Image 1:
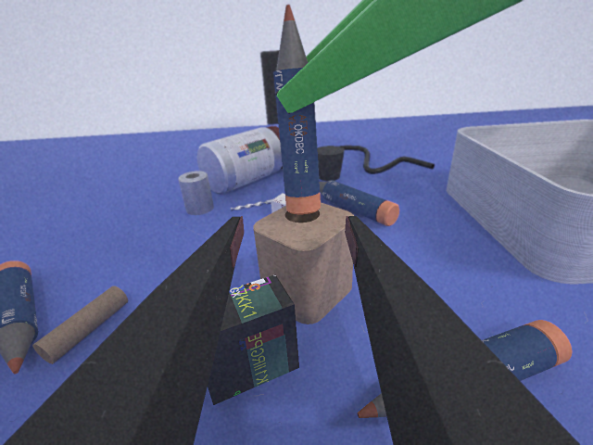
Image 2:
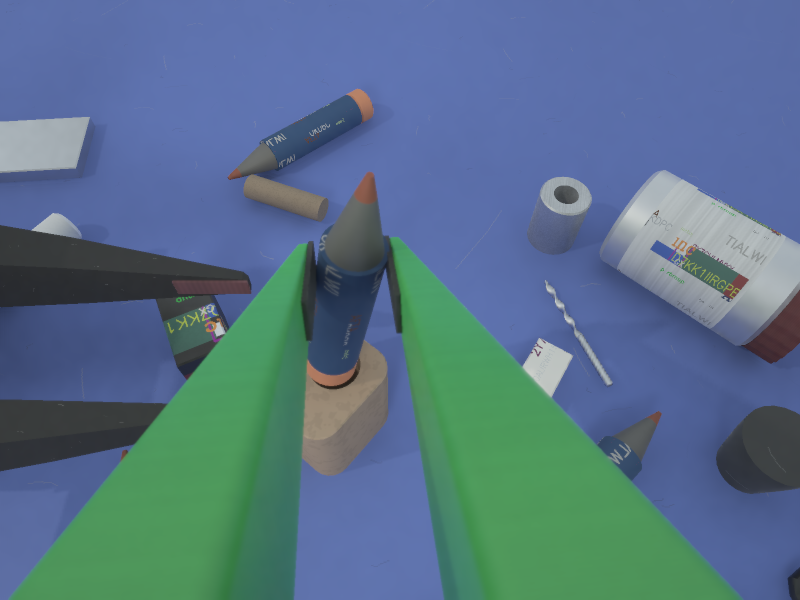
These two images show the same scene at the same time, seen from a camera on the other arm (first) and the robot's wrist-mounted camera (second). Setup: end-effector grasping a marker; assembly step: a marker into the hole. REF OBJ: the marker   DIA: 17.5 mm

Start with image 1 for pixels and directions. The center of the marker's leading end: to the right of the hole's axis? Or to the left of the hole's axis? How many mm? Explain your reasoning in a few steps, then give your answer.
Lower end at (303, 209), hole at (302, 214)
Gap along the axis ≈ 3.1 mm
Pushed straight in, it lands at (303, 215)
Its miss has a component of 1.5 px right
Scale that way ≈ 1.95 px/mm
Offset = 1.5 / 1.95 = 0.8 mm
Answer: right, 0.8 mm
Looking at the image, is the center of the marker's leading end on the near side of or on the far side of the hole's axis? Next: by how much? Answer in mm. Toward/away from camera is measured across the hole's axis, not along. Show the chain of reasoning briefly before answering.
Image 1: lower end at (303, 209), hole at (302, 214)
Image 2: lower end at (330, 363), hole at (334, 365)
Let g be the gap along the axis, d the offset away from image 1's camera, and s the offset to the right in image 1
s ≈ 0.7 mm
In image 1 it looks 2.2 mm out along the axis: 0.88 g + 0.48 d = 2.2
In image 2 it looks -1.3 mm across the axis (right is positive): 0.98 d - 0.2 s = -1.3
Solving: g = 3.1 mm, d = -1.2 mm
Answer: near side, 1.2 mm
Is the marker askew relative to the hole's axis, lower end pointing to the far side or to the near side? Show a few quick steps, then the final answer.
If it were straight, the marker would be seen about 62° from end-on
It's seen about 73° from end-on
Its upper end leans 73 - 62 = 11° to the far side, so its lower end points to the near side
Answer: near side
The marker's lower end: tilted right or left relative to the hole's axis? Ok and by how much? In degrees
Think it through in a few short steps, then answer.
Lower end at (303, 209)
50 mm back along its center line: (295, 105)
If it were straight, that would be at (298, 106)
The difference has a component of 2.8 px left
At about 2.25 px/mm, that's 2.8 / 2.25 = 1.2 mm
Its upper end leans asin(1.2 / 50) = 1° that way, so its lower end points right
Answer: right, 1°
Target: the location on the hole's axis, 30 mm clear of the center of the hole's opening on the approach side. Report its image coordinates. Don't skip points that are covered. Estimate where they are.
(299, 157)
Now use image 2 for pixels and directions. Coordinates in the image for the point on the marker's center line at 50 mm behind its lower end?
(347, 280)
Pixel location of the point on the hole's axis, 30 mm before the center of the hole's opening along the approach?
(325, 323)
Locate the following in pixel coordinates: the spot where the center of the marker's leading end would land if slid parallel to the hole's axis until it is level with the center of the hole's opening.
(331, 367)
